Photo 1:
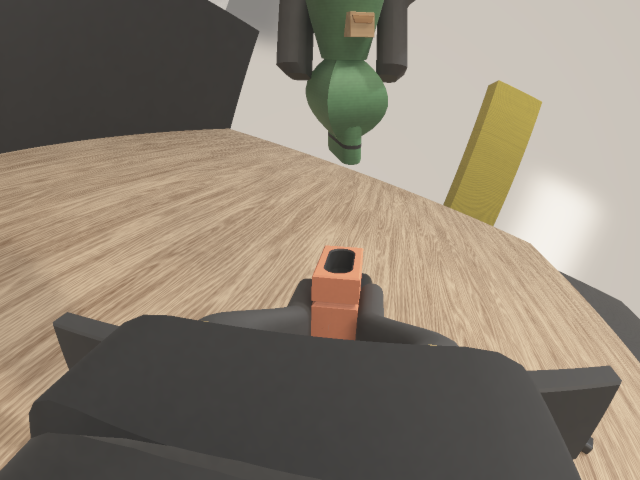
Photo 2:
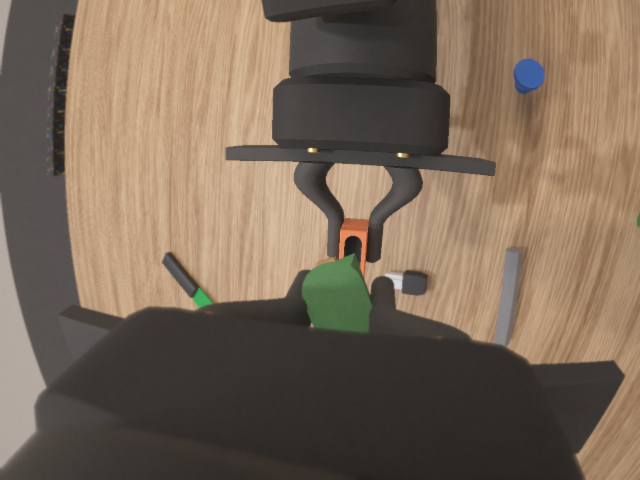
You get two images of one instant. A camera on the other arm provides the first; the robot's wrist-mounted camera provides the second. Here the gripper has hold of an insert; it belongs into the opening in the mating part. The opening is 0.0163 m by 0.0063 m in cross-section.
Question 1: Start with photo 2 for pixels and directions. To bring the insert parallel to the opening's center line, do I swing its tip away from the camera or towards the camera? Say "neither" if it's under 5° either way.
towards

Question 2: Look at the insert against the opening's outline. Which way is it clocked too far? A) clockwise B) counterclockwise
B

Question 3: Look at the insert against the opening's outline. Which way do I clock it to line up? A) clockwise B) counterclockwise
A

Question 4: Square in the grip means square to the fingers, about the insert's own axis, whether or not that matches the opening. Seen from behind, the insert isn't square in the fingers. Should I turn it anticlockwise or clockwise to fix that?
clockwise
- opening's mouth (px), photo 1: [340, 260]
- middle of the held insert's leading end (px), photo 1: [343, 155]
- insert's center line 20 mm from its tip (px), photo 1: [343, 71]
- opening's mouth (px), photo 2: [352, 255]
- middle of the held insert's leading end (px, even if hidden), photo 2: [347, 281]
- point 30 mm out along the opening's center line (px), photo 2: [345, 284]
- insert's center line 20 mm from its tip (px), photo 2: [343, 291]
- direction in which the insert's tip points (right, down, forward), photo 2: [0.14, -0.03, 0.99]
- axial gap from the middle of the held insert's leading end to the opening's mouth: 26.4 mm
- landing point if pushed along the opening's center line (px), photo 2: [353, 257]
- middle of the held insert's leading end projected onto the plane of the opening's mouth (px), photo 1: [339, 259]

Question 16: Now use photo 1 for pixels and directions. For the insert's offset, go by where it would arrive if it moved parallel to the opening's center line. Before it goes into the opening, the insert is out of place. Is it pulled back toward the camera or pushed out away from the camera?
Pushed out

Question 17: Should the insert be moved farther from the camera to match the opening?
No
